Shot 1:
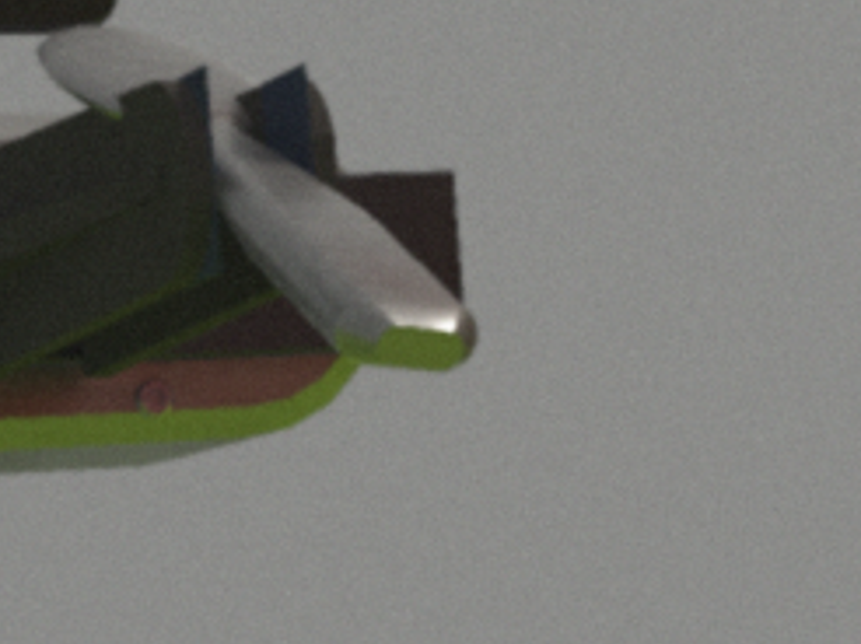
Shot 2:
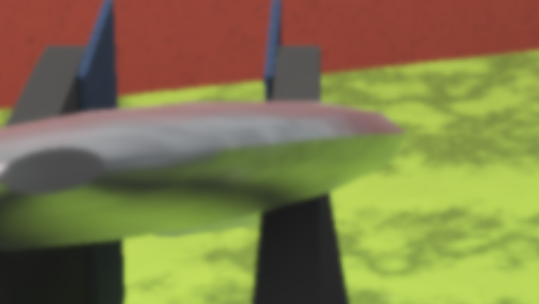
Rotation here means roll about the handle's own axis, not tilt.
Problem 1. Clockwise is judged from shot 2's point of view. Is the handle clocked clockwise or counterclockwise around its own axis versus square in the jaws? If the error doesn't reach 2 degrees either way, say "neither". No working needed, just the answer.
Counterclockwise
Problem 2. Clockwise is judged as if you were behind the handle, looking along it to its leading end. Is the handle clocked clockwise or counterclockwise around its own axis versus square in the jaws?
Counterclockwise
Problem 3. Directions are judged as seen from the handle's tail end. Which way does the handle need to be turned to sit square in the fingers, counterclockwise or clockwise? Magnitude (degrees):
Clockwise, 8 degrees
